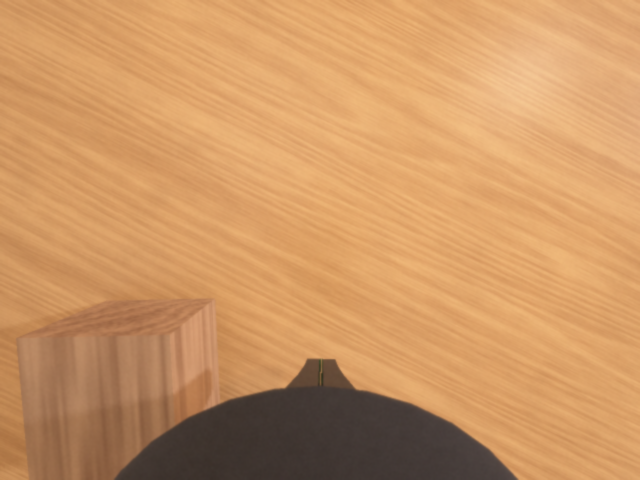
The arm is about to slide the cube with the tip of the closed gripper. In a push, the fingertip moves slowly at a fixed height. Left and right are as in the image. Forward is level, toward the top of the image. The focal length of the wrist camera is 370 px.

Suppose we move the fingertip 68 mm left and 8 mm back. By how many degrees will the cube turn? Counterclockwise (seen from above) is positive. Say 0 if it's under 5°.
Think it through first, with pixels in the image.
The push goes from [321, 368] to [149, 387].
In the image, it goes mostly left.
The center of mass is at [136, 376]. Projected to the push's height, it's at [124, 388].
The push's line passes through the center of mass.
Pushing left, through the center of mass, slides it with almost no turn.
Answer: 0

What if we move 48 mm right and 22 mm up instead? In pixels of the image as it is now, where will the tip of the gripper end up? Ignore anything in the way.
[466, 397]

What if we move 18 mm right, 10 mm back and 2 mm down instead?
[365, 390]
